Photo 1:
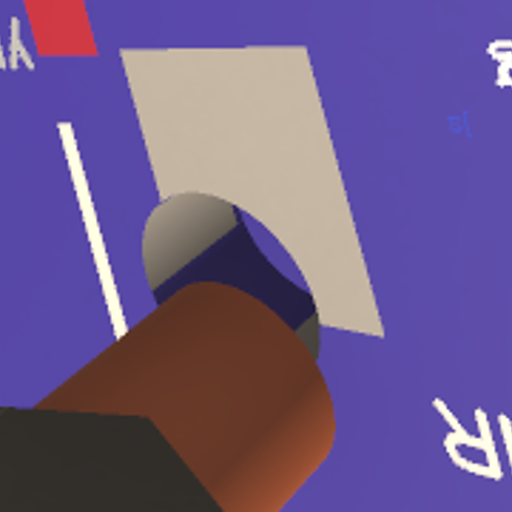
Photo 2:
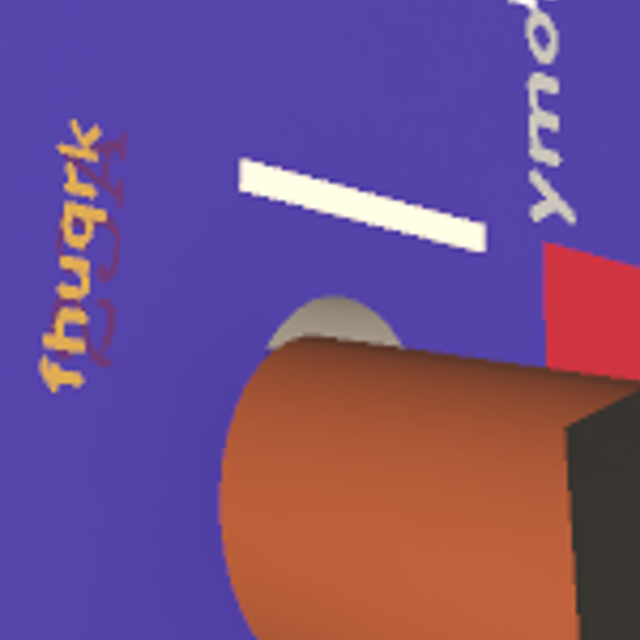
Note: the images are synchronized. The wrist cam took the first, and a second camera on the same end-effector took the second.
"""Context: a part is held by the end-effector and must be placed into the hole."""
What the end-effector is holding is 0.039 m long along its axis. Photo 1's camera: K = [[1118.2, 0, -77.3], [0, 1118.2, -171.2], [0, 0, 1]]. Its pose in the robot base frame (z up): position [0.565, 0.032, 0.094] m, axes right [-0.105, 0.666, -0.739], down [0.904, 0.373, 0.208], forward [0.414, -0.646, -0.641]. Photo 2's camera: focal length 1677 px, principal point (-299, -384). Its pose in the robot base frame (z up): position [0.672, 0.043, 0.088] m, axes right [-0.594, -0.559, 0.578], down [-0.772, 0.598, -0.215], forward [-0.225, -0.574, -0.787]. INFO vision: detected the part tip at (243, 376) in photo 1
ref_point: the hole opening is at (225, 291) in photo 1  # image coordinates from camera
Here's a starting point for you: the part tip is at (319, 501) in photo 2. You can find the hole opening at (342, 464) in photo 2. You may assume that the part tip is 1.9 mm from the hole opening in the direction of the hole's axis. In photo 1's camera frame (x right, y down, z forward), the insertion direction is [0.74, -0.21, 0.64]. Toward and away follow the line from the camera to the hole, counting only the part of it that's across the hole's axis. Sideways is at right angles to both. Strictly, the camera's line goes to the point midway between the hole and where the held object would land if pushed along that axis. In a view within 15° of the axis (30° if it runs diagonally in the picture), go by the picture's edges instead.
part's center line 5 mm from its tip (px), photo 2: (443, 530)
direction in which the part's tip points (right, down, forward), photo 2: [-0.58, 0.22, 0.79]
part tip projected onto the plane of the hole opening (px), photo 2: (276, 491)
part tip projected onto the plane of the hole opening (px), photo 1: (261, 360)
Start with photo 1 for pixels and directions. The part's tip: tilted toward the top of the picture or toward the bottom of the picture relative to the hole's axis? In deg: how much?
0°
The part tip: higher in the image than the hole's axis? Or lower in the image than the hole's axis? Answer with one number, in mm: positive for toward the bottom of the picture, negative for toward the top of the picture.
4.0
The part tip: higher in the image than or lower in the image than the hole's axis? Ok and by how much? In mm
lower, 4.0 mm
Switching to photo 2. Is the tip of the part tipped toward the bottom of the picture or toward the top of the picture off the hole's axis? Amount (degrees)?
0°
